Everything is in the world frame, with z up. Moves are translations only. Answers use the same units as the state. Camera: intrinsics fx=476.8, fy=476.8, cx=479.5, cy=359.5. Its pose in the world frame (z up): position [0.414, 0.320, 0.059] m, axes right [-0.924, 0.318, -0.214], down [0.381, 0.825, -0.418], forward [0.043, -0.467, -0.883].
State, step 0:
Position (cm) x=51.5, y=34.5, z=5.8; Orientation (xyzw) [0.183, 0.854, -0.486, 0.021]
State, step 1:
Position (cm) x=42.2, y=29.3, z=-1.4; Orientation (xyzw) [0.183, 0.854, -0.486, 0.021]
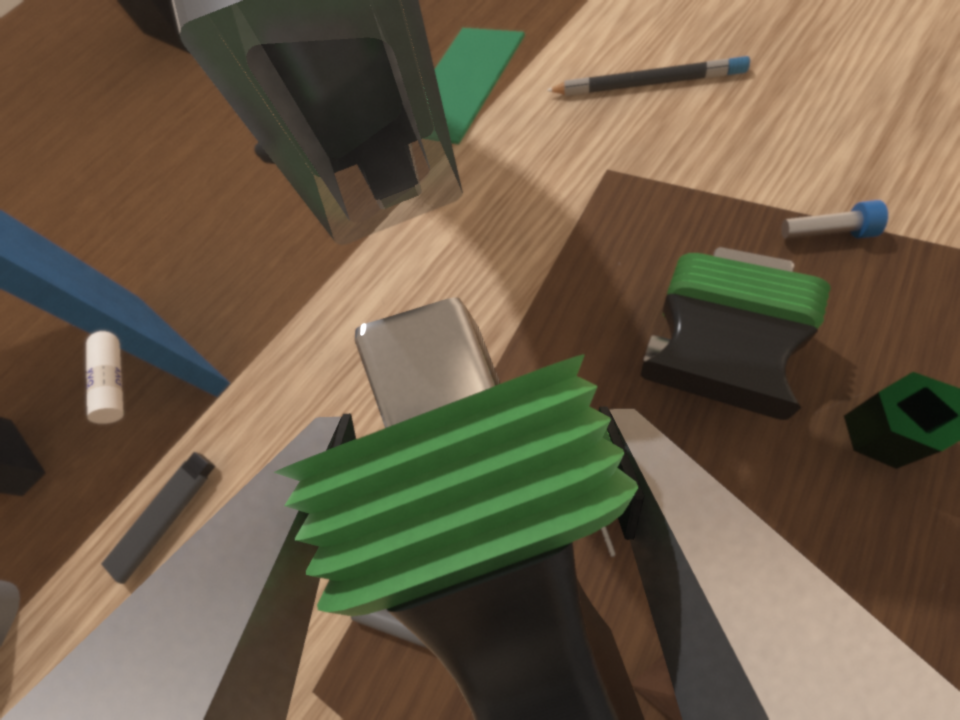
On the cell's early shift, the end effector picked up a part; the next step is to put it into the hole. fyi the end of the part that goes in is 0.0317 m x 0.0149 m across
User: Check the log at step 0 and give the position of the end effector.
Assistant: x=51.5, y=34.5, z=5.8

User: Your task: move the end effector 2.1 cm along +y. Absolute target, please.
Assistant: x=42.2, y=31.4, z=-1.4

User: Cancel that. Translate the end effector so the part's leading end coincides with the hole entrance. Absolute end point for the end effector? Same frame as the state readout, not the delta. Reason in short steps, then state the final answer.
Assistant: Now at x=42.2, y=29.3, z=-1.4
Move by x=-0.3, y=-1.7, z=2.2
x: 42.2 - 0.3 = 41.9
y: 29.3 - 1.7 = 27.6
z: -1.4 + 2.2 = 0.8
Answer: x=41.9, y=27.6, z=0.8
